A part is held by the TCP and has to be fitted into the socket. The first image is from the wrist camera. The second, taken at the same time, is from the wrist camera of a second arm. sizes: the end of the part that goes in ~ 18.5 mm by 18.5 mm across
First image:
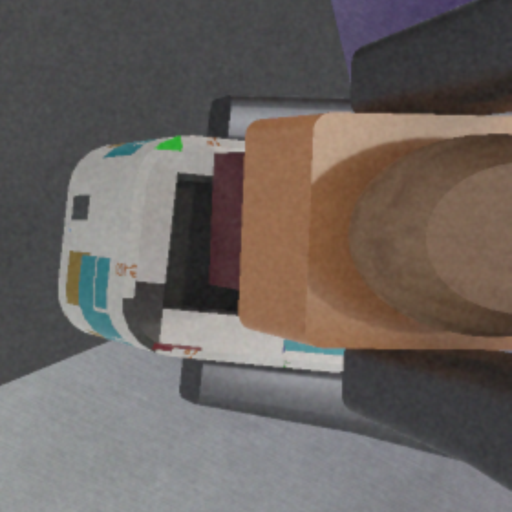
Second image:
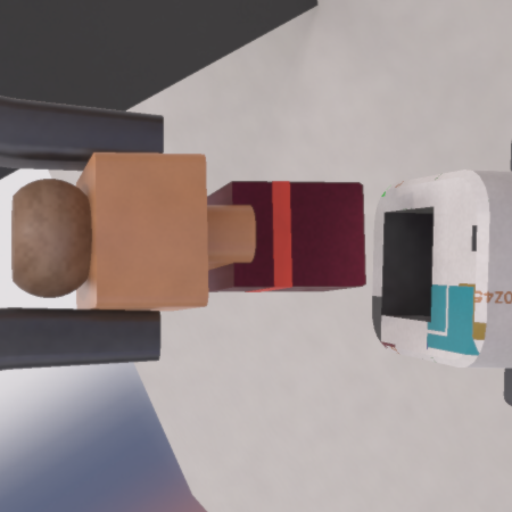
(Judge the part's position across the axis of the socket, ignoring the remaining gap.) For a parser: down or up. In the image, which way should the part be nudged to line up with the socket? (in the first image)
down
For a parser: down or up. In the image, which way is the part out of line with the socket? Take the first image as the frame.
up
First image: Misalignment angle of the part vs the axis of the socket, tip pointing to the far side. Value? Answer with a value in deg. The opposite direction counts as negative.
0
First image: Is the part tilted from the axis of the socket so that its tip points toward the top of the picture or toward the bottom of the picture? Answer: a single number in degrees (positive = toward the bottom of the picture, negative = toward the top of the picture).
-1
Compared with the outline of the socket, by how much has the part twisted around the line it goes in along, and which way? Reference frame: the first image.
Anticlockwise, 5°.
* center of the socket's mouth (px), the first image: (236, 247)
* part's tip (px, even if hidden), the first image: (272, 219)
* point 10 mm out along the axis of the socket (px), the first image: (263, 249)
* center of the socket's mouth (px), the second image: (406, 264)
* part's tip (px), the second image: (345, 239)
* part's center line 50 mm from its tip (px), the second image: (78, 238)
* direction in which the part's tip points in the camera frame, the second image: [0.99, 0.00, 0.11]
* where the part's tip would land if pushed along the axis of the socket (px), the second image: (406, 241)
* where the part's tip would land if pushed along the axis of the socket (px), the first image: (239, 218)
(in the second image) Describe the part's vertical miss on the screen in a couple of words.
Too far up
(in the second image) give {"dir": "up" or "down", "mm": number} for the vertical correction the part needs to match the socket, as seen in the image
{"dir": "down", "mm": 4}
